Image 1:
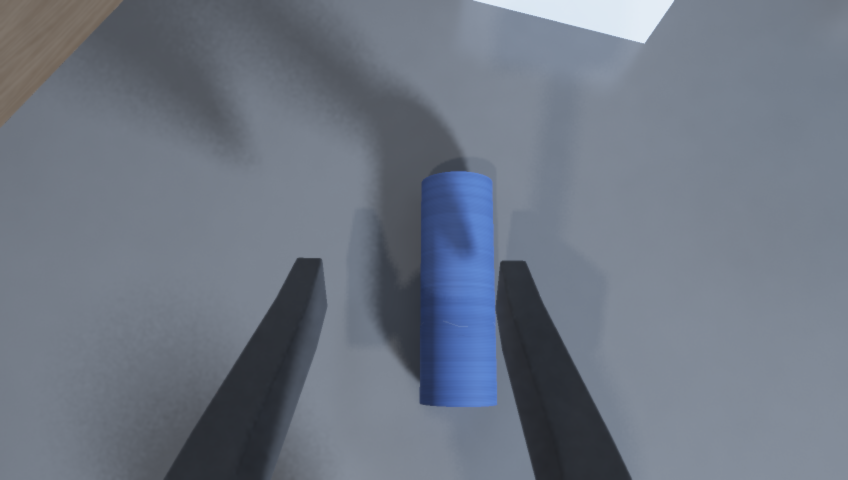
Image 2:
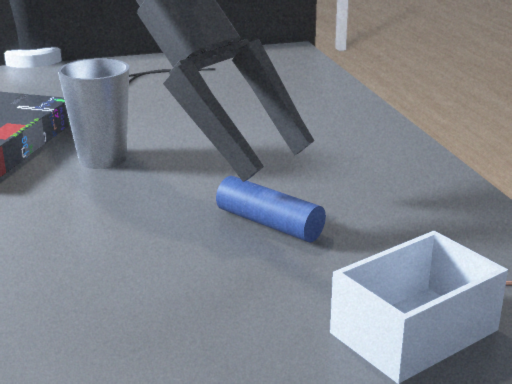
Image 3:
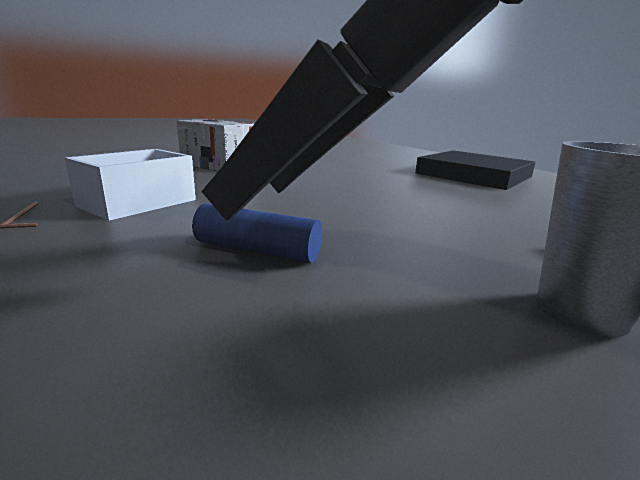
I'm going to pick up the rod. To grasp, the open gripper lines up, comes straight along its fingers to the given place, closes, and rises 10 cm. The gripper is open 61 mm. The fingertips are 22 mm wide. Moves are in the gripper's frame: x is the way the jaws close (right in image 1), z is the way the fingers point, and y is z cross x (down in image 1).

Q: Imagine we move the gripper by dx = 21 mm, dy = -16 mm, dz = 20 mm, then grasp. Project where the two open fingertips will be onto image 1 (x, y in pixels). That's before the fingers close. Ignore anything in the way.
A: (386, 218) and (551, 220)

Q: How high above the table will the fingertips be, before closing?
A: 48 mm

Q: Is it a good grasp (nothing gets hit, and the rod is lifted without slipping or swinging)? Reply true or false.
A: false

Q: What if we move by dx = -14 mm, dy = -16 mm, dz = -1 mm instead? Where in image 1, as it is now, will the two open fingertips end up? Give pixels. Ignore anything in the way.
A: (279, 246) and (461, 248)

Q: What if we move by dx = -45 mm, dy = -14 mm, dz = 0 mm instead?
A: (189, 250) and (368, 252)
